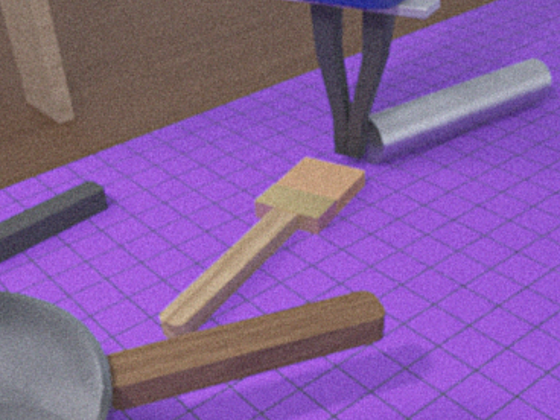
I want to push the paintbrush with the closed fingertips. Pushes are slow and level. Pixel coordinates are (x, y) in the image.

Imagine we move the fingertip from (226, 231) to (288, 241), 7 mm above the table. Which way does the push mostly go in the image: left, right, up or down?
right

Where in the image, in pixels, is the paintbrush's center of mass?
(280, 223)

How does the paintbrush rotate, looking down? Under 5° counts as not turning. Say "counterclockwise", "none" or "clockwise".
counterclockwise
